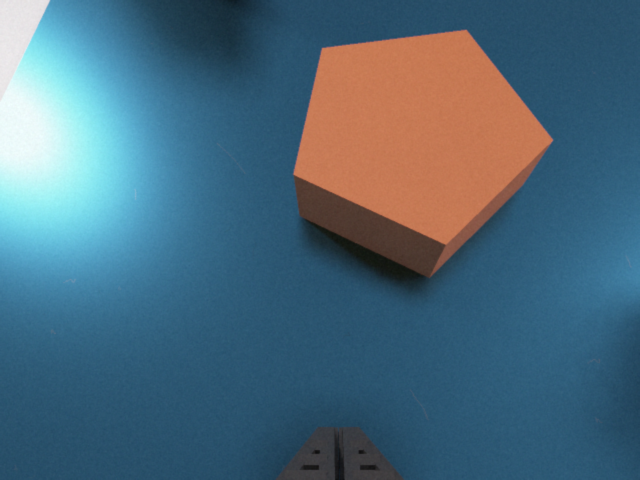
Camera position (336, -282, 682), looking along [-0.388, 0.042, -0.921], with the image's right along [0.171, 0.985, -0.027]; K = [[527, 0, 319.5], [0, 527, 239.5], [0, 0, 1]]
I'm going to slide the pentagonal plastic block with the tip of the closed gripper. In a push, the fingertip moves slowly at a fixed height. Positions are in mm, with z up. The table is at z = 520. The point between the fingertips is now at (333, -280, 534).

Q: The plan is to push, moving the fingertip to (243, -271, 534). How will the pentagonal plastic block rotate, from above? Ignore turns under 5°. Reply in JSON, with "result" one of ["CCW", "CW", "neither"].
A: {"result": "CW"}

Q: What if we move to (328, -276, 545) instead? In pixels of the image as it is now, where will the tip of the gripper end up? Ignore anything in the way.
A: (352, 424)

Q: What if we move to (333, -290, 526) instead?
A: (301, 454)

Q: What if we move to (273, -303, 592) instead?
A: (176, 147)
